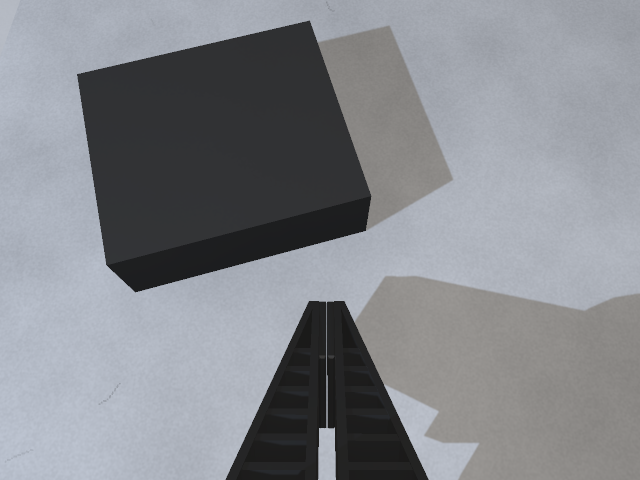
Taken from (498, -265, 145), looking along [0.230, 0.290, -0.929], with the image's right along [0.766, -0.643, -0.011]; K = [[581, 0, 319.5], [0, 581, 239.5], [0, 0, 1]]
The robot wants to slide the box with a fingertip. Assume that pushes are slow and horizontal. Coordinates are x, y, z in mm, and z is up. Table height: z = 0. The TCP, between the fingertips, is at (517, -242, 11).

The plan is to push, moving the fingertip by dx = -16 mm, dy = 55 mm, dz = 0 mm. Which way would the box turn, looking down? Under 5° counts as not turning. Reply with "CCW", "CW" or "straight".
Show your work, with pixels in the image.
The push goes from (326, 334) to (139, 212).
In the image, it goes mostly left.
The center of mass is at (224, 154).
The push's line passes below the center of mass.
Pushing left, below the center of mass, turns it clockwise.
Answer: CW

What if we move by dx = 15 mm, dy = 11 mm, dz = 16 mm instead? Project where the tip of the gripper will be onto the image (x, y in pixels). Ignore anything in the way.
(344, 235)

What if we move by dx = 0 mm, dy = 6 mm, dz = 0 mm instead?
(311, 316)
